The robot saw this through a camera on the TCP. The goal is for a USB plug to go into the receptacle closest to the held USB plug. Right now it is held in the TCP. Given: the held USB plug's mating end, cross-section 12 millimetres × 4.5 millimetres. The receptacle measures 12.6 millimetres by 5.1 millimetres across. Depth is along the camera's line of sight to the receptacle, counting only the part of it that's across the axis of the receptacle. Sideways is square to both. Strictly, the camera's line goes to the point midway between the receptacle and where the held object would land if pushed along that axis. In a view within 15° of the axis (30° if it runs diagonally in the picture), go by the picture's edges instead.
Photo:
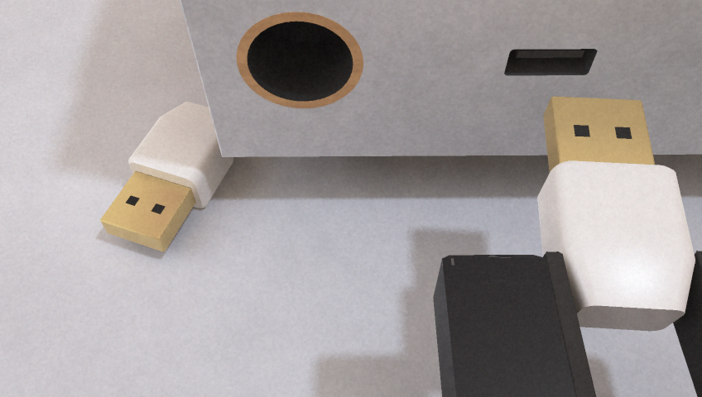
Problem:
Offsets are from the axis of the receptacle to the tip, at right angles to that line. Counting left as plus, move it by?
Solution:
3.5 mm
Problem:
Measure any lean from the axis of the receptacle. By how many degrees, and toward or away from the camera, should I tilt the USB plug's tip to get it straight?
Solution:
4 degrees, away from the camera.
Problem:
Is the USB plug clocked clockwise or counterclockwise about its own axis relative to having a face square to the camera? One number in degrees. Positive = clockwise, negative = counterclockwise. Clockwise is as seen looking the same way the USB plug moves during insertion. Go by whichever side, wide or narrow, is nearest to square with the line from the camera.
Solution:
23
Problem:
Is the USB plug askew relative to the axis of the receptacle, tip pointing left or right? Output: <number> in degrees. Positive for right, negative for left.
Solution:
6
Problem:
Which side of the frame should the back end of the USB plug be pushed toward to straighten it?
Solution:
Right
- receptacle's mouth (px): (549, 62)
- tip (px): (591, 107)
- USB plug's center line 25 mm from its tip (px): (617, 278)
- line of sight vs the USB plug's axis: 54°
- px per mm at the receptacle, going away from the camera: 4.9
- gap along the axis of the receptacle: 9.5 mm
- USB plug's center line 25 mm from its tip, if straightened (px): (642, 268)
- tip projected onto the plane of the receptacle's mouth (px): (576, 59)
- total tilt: 7°
